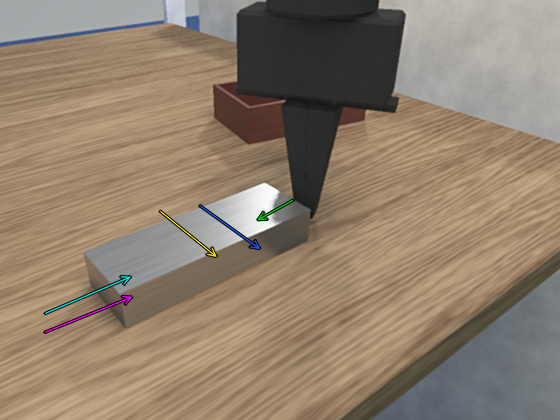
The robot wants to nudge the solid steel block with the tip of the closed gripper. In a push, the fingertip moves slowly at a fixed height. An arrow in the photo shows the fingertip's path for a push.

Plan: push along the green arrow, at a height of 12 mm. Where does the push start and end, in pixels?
From (292, 200) to (258, 219)

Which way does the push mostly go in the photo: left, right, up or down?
left

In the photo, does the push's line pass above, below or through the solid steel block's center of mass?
Through it

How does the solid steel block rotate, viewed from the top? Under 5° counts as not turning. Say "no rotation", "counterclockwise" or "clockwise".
no rotation
